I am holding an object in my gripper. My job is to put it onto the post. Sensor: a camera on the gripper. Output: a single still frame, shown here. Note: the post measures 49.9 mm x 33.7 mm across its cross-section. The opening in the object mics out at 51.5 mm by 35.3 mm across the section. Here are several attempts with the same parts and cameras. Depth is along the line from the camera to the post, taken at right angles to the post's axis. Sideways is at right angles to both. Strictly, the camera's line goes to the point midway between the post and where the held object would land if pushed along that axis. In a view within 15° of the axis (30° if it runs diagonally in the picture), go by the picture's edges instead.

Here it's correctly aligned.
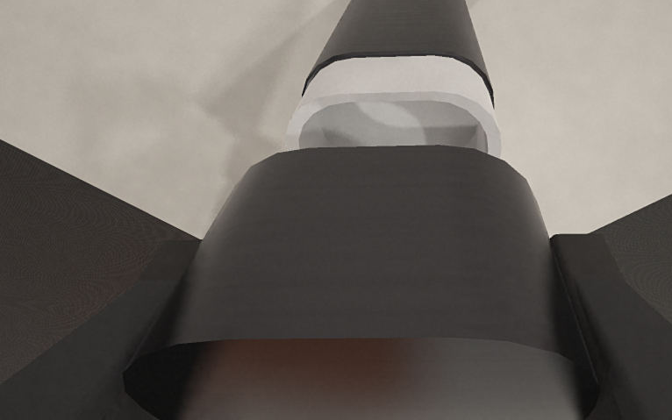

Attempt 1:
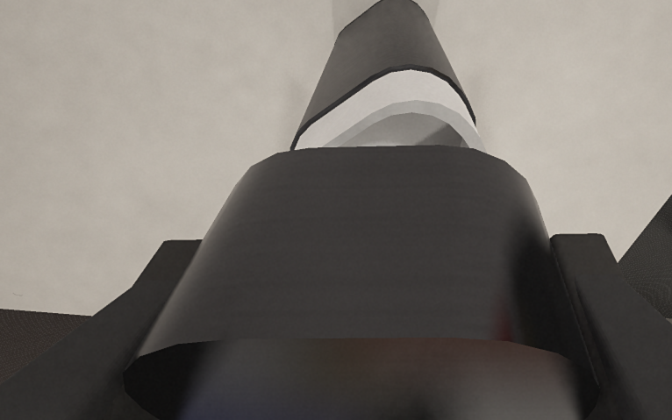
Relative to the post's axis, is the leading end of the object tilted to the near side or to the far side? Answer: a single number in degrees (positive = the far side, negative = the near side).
-6

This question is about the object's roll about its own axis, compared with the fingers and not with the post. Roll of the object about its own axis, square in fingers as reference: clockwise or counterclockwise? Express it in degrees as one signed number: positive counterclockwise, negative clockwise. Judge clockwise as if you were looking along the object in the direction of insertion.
0

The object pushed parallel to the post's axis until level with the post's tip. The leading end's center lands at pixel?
(386, 181)

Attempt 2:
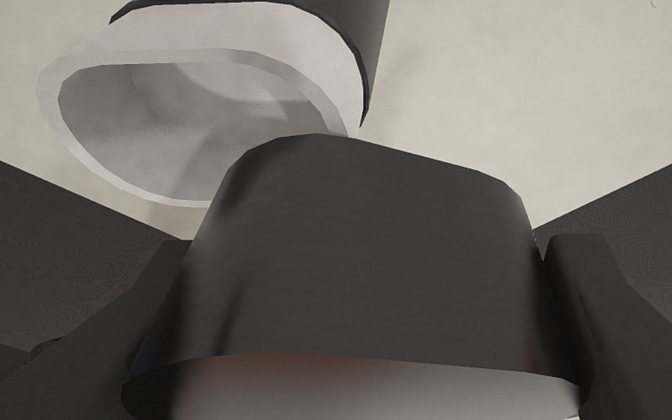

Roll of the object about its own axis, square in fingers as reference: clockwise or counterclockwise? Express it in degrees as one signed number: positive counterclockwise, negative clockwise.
-23

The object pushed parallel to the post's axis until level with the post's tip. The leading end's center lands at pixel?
(384, 201)

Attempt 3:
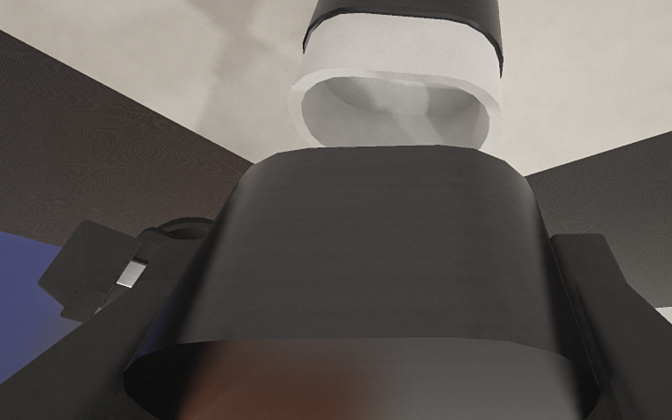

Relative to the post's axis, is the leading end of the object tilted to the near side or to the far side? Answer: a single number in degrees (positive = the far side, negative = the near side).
+17

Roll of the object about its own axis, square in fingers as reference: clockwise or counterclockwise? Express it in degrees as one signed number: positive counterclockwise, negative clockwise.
0

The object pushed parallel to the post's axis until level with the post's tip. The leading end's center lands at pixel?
(400, 118)

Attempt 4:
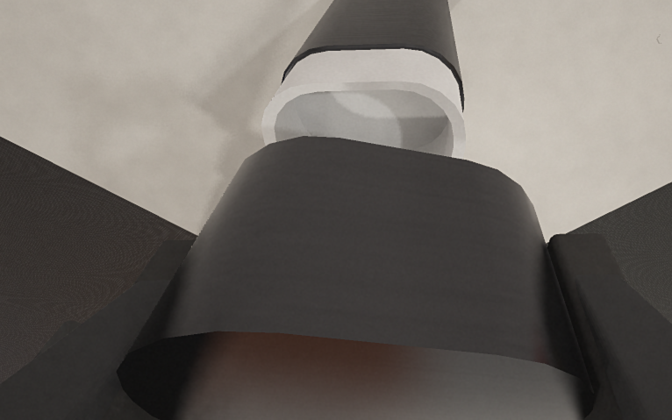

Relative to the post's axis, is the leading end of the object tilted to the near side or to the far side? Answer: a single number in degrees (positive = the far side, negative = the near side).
-1

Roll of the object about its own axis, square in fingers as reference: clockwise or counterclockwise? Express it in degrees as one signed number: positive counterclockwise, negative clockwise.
-14

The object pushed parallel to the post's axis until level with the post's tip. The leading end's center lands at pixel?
(395, 142)

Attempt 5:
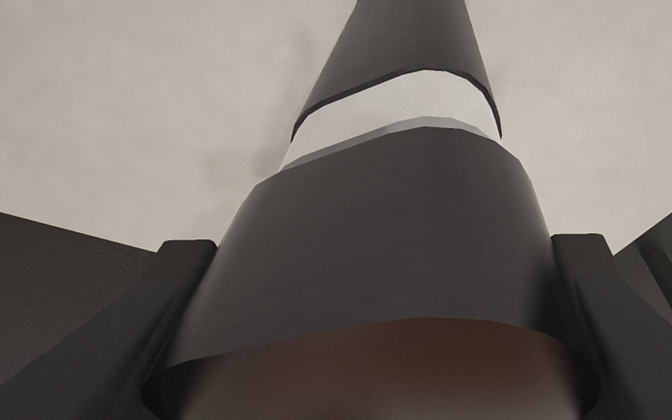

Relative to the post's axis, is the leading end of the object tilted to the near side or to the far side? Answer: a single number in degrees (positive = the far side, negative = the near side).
0

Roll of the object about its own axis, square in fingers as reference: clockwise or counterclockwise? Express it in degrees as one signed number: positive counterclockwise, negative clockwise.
+21

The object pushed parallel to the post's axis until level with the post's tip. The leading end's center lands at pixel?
(389, 198)
